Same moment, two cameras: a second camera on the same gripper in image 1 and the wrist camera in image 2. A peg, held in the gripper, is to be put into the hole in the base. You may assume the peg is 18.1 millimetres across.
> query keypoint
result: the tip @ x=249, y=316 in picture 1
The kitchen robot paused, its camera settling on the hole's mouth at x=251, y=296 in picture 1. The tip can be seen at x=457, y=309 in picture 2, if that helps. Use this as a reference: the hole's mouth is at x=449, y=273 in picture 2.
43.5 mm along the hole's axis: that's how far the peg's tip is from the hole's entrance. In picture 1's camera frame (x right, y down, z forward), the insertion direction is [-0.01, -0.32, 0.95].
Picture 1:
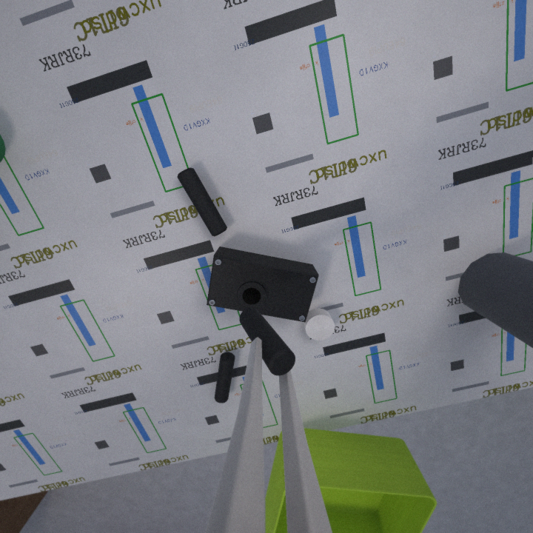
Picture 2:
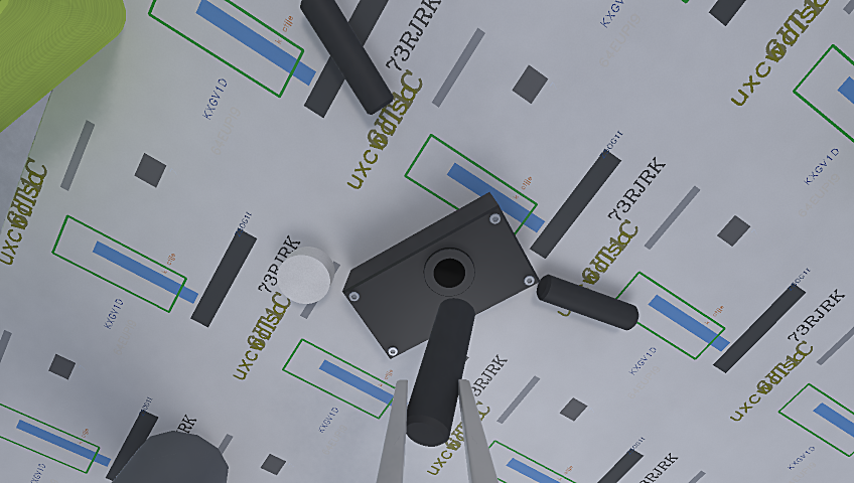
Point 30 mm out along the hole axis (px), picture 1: x=250, y=310
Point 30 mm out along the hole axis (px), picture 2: x=452, y=295
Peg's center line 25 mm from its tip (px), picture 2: x=447, y=348
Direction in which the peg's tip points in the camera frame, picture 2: [0.23, -0.55, 0.80]
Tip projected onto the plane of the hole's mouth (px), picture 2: x=451, y=274
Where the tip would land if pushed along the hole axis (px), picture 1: x=251, y=294

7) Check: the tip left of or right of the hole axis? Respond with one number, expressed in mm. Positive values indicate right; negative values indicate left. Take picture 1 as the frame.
-0.4

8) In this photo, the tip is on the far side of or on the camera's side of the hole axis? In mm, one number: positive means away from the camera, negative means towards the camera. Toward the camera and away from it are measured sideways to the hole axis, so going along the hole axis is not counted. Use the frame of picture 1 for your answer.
-1.6

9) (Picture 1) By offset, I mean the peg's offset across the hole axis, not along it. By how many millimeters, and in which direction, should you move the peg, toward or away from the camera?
1.6 mm away from the camera

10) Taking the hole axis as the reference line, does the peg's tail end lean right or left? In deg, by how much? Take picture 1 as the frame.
20.7° right

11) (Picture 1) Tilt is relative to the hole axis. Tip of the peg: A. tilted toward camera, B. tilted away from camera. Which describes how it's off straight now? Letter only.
B

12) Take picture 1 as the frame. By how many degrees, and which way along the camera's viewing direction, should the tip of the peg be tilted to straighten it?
4.8° toward the camera

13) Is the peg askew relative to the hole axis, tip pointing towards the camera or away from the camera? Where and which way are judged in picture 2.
Towards

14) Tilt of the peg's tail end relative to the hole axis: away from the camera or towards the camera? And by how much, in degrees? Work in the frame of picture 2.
13.6° away
